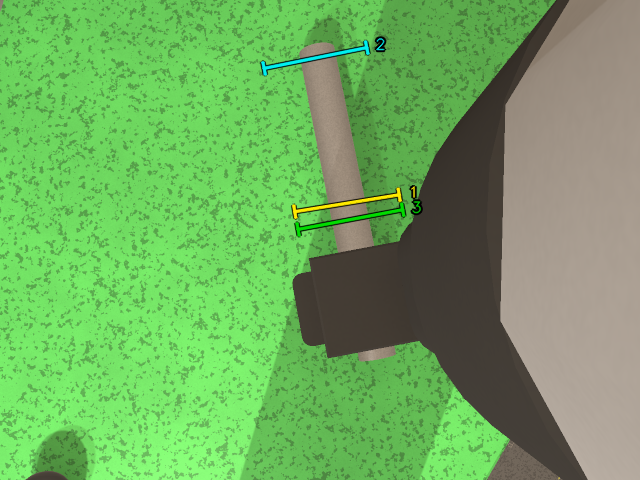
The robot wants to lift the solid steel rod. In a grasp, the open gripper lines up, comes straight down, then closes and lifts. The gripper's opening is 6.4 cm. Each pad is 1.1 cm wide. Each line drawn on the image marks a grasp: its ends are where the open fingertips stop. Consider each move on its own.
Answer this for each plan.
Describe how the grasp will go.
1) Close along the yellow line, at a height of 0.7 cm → It's held firmly, and lifts cleanly.
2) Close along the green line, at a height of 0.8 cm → It's held firmly, and lifts cleanly.
